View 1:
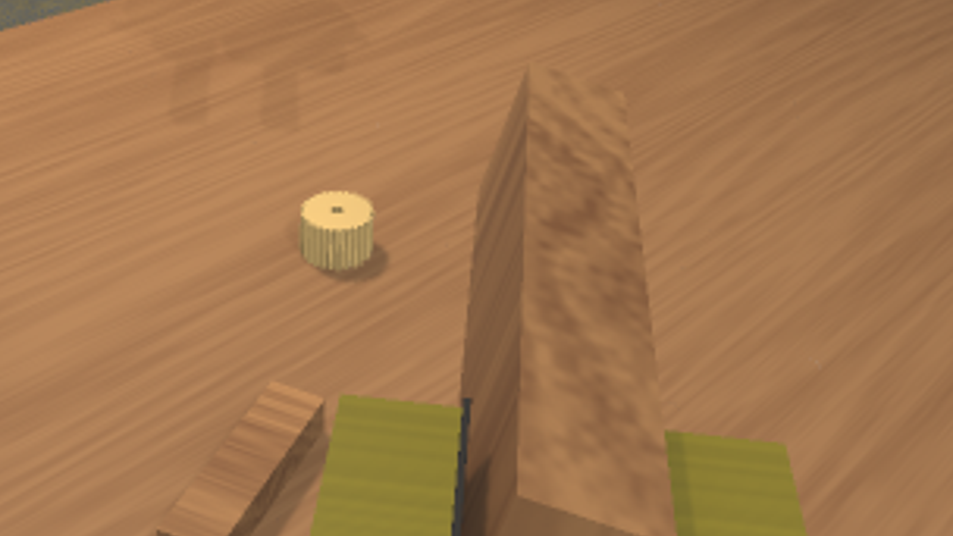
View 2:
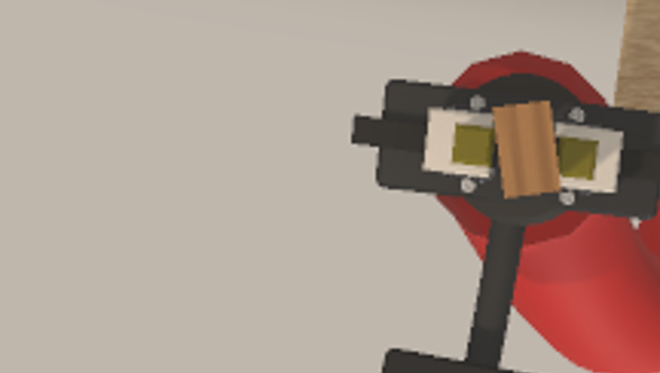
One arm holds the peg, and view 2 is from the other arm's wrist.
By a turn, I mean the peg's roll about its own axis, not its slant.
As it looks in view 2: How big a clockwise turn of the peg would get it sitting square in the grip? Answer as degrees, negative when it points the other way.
14
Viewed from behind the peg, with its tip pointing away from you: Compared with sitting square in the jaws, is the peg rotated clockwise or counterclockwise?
clockwise
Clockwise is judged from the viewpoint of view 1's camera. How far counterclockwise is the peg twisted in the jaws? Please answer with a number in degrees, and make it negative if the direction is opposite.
-14
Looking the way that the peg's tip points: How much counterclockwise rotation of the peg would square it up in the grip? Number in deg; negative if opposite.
14
